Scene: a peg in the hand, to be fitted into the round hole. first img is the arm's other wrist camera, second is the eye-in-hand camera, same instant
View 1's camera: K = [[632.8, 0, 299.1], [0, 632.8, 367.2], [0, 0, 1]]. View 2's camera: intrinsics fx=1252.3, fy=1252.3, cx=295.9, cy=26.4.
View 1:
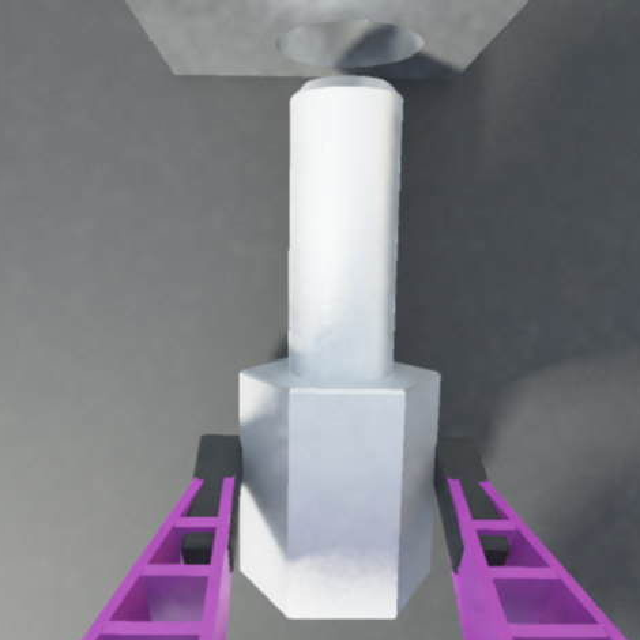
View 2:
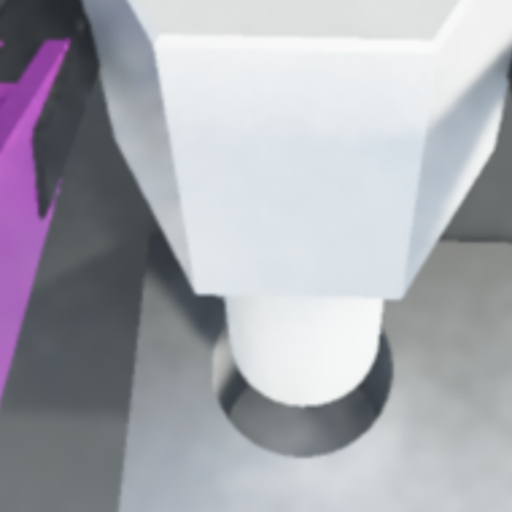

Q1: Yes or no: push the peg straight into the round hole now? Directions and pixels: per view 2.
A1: Yes. It's lined up and straight, so guide it straight in.
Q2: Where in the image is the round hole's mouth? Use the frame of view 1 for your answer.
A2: (349, 46)
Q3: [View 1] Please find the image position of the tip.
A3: (346, 87)
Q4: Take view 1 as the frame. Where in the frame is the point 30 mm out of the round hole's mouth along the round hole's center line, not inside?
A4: (344, 246)
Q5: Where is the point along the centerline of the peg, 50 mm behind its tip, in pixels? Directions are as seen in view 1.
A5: (339, 399)
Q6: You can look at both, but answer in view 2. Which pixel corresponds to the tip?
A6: (303, 339)
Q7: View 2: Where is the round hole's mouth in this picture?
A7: (302, 366)
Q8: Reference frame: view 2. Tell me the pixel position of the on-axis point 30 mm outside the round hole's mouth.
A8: (302, 260)
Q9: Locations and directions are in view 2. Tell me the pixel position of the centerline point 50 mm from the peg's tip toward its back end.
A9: (303, 118)
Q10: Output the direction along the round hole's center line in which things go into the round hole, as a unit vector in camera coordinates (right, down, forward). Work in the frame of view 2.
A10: [0.00, 0.59, 0.81]
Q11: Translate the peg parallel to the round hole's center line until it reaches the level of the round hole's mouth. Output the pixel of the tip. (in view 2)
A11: (303, 356)
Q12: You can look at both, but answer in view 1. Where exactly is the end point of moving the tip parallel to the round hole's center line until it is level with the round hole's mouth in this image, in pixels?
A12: (347, 49)
